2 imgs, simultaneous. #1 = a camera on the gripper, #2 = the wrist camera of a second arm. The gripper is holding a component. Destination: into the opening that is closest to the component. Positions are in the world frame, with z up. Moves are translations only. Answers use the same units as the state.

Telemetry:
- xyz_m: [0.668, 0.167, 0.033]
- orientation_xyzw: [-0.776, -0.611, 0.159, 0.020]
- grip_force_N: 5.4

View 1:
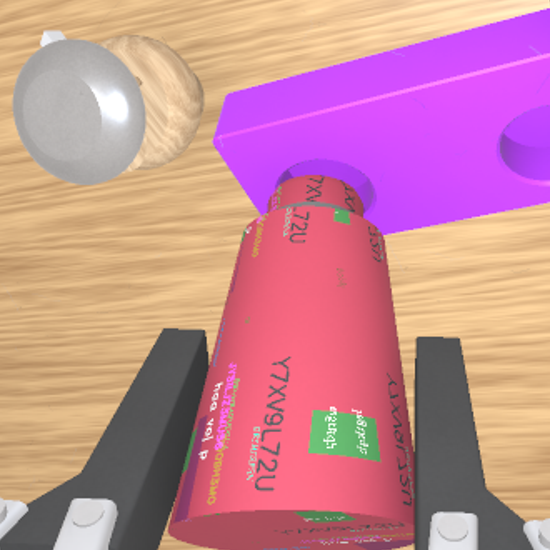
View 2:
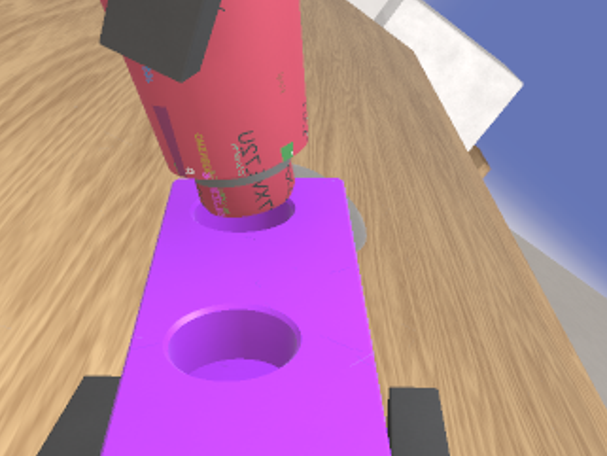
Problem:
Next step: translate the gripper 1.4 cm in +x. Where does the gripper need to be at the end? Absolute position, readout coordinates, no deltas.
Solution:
[0.682, 0.167, 0.033]
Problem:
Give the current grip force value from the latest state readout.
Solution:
5.4 N
